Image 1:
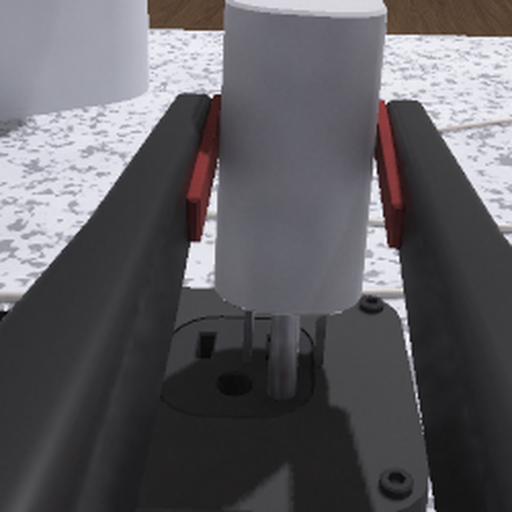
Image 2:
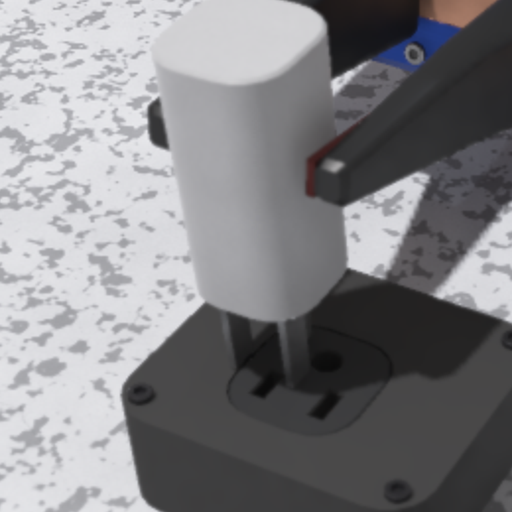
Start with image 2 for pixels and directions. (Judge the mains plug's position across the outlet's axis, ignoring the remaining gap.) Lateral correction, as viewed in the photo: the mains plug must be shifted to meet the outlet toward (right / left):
Right
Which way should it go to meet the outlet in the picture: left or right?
Right
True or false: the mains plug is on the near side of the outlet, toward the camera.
False
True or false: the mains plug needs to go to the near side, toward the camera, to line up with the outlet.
True
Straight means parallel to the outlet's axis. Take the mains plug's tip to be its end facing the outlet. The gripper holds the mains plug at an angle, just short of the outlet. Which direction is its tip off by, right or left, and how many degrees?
Right, 2 degrees
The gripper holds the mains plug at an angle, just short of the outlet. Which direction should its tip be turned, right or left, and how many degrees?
Left, 2 degrees
